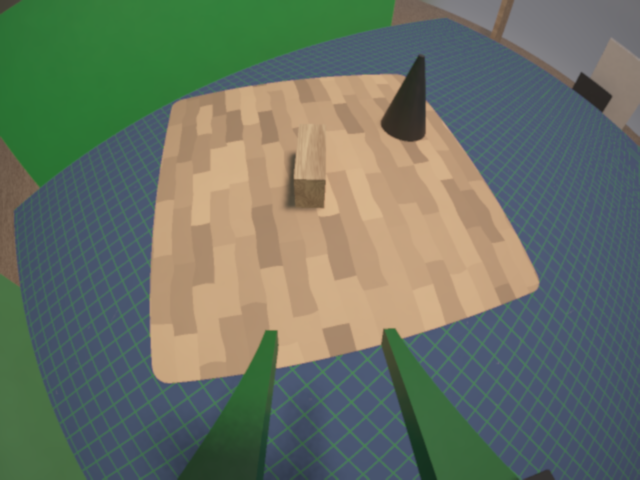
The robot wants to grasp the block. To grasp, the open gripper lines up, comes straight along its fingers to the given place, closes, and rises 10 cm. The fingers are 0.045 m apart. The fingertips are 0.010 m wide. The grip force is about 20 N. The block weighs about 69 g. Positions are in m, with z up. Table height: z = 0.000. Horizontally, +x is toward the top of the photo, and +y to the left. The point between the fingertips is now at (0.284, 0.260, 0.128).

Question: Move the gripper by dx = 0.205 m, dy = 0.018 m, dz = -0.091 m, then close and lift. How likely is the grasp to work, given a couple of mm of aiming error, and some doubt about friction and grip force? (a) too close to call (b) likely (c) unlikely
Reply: a
